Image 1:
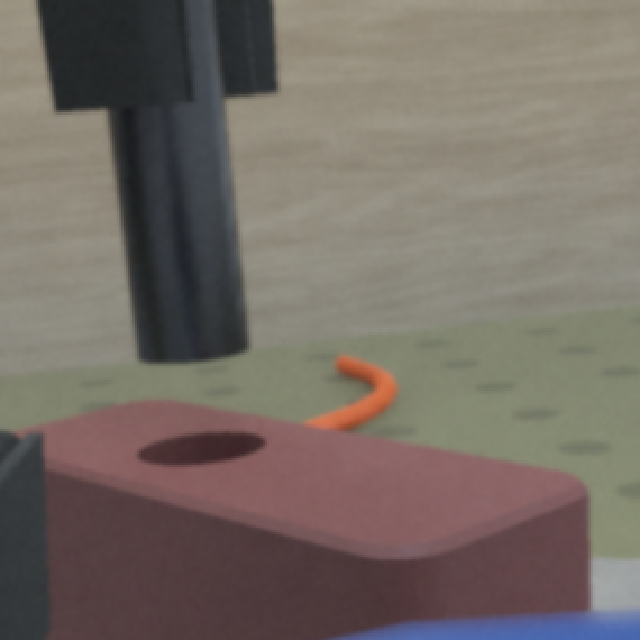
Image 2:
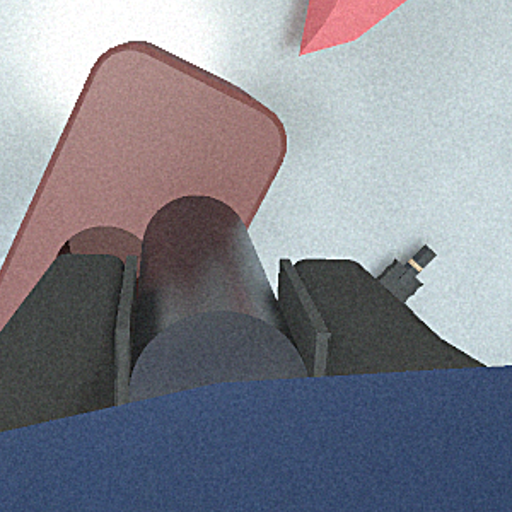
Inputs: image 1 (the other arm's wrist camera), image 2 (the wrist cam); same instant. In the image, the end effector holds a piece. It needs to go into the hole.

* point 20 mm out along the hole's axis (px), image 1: (184, 295)
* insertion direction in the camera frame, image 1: [0.09, 0.95, 0.31]
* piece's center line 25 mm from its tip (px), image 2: (202, 294)
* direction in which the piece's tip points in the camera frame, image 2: [0.01, -0.30, 0.95]
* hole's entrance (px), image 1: (201, 448)
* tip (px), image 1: (194, 352)
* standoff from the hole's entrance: 9.9 mm
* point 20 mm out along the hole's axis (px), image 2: (96, 314)
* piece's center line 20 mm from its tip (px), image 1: (177, 206)
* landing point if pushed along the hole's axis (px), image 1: (201, 421)
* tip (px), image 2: (195, 248)
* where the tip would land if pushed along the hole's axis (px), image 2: (193, 234)

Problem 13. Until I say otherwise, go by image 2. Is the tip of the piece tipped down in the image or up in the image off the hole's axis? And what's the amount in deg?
0°
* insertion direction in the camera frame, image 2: [0.01, -0.30, 0.95]

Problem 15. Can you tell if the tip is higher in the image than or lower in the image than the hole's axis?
higher

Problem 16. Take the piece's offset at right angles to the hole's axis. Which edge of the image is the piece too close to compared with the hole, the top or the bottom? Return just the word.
top
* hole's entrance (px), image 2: (105, 278)

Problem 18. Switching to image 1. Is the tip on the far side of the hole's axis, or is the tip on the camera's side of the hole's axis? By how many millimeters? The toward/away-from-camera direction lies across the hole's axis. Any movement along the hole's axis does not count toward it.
15.7 mm to the far side
